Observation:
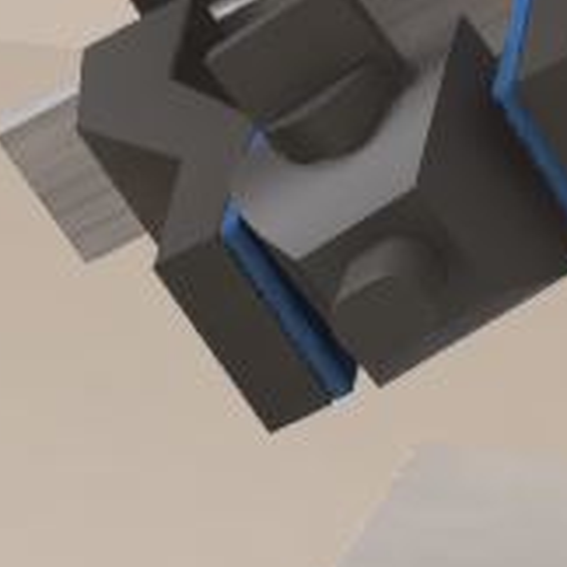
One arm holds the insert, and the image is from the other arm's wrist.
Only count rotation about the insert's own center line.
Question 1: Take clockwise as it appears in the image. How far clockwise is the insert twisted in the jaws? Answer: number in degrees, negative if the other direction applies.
-5
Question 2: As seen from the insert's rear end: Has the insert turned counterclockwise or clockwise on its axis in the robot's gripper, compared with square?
clockwise
